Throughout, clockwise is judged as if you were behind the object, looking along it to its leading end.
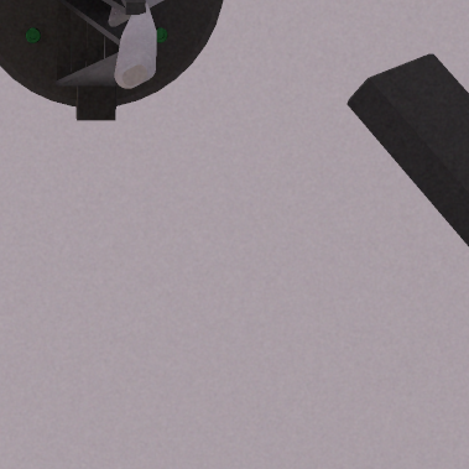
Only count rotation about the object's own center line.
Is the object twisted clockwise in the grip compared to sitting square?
Yes
